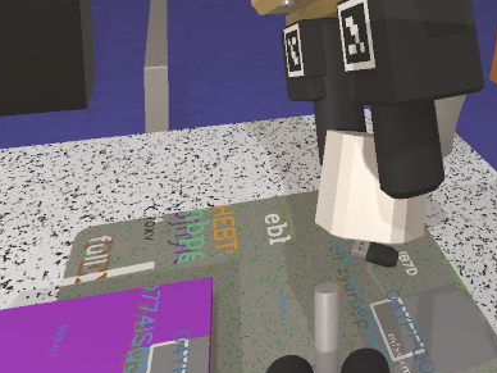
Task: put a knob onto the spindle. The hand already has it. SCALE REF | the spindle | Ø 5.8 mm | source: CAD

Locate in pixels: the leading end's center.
(369, 228)

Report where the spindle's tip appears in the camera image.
(327, 288)

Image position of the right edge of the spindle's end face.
(339, 287)

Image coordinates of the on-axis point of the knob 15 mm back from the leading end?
(375, 166)

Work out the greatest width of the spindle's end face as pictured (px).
25 px

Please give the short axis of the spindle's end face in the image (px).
11 px

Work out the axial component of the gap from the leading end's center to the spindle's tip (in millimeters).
11 mm

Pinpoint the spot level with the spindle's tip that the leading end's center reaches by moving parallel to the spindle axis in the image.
(370, 276)

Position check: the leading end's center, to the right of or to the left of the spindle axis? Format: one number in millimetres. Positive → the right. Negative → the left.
11

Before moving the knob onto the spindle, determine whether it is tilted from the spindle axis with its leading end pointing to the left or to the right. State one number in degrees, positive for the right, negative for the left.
-8

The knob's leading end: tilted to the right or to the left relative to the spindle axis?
left

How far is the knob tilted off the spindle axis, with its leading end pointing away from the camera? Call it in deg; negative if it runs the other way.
-3

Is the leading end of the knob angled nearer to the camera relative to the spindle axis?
yes

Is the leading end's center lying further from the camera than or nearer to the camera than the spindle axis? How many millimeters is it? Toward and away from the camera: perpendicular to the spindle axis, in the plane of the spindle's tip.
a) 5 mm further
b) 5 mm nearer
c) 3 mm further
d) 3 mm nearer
a

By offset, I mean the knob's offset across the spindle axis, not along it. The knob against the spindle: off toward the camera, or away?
away
